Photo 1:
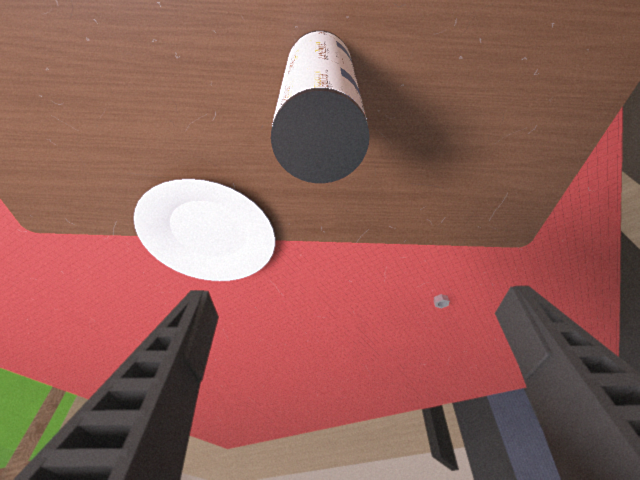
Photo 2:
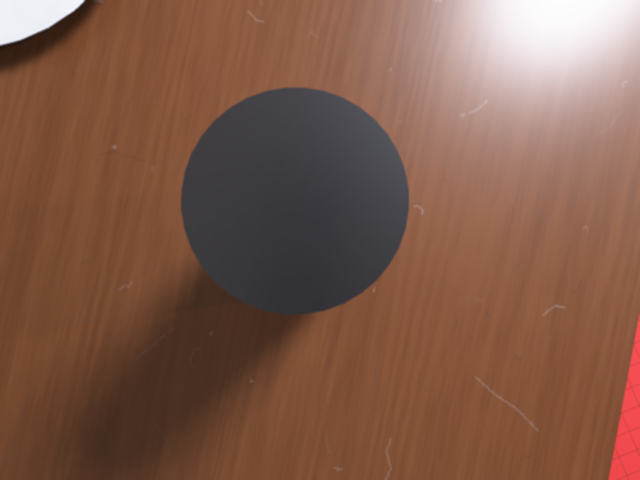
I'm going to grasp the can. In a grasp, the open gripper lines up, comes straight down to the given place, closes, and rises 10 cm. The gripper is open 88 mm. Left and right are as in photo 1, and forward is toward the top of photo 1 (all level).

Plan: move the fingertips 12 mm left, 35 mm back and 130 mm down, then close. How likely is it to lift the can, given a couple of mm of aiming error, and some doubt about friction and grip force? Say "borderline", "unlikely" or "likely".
unlikely
